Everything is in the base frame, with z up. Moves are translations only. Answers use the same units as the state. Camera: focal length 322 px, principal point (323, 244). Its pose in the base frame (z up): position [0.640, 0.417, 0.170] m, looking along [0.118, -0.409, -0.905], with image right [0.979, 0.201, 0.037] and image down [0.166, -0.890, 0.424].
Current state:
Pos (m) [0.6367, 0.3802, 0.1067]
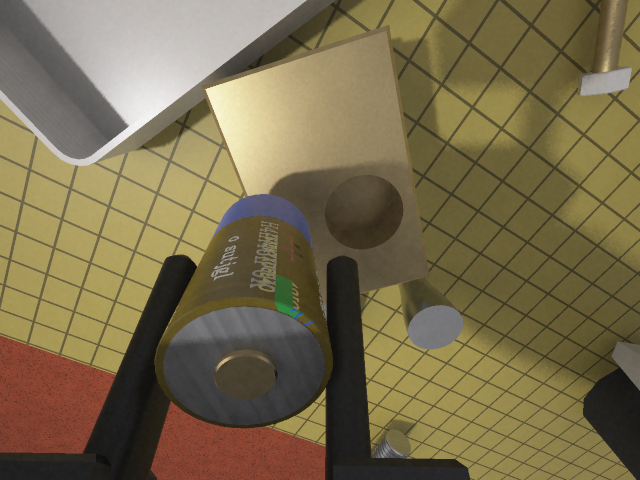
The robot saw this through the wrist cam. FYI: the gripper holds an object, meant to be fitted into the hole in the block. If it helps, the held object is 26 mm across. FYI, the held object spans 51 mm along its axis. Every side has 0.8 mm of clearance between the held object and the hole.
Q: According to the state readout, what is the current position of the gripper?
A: [0.6367, 0.3802, 0.1067]
